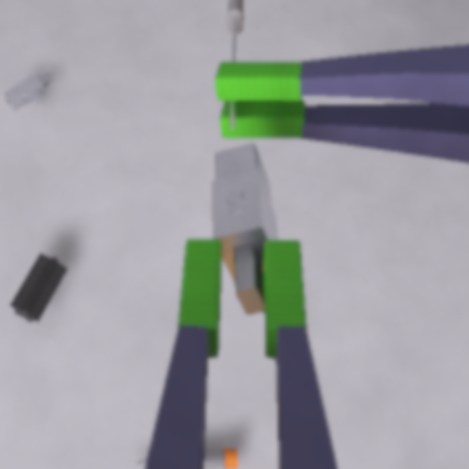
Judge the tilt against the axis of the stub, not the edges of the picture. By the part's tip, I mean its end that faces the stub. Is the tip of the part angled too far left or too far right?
Too far left

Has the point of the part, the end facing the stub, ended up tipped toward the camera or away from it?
Toward the camera

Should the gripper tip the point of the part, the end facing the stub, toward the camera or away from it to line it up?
Away from it

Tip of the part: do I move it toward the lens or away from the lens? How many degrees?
Away from the lens, 2.0°

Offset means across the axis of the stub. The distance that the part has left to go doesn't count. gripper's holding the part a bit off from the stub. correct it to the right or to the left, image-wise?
to the left

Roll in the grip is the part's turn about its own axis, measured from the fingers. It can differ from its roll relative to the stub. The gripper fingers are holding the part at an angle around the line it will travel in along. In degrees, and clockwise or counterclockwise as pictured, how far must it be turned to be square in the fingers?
17.4 degrees, clockwise

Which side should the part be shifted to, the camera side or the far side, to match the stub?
The far side, 2.8 mm.

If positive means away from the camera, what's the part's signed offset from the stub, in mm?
-2.8 mm

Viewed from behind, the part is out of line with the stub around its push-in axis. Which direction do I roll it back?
Clockwise

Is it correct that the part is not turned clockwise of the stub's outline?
Yes
